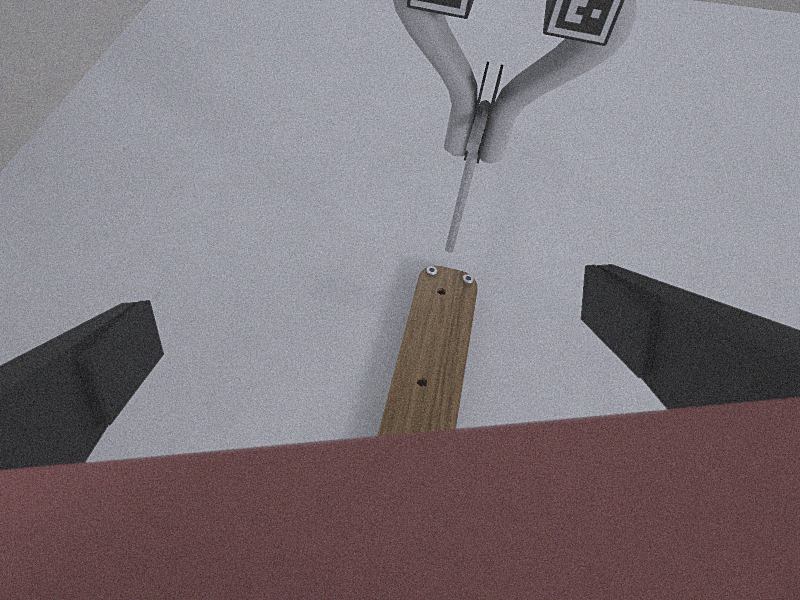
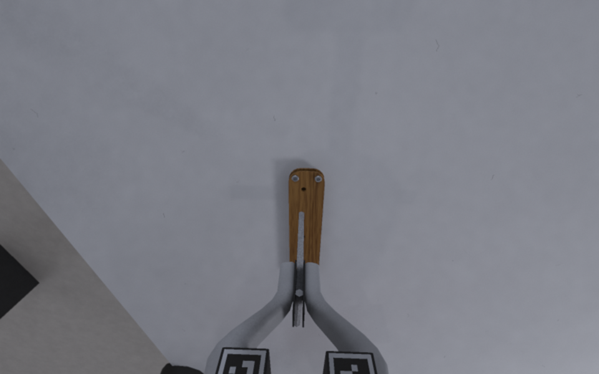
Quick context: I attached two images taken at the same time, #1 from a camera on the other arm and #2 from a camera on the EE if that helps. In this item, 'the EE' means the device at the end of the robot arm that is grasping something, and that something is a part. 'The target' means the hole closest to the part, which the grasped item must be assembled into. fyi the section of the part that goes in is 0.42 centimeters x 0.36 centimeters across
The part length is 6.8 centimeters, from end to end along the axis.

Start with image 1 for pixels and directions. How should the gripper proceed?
Twist the part 3 deg counterclockwise, as seen from its rear end. Move the part 1.2 mm right and 1.9 mm away from the camera. Then guide it straight in.
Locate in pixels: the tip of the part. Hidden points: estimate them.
(449, 249)
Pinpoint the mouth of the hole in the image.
(441, 291)
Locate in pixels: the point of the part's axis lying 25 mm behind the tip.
(460, 205)
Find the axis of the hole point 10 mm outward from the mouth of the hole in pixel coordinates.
(445, 277)
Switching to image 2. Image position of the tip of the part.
(301, 213)
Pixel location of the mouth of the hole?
(303, 189)
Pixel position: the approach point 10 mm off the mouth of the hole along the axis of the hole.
(303, 196)
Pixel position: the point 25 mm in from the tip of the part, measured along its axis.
(300, 237)
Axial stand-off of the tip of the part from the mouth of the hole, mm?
29.9 mm
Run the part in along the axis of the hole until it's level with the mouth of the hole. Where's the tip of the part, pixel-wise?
(302, 191)
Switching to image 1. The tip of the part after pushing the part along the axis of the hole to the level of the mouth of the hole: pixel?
(438, 293)
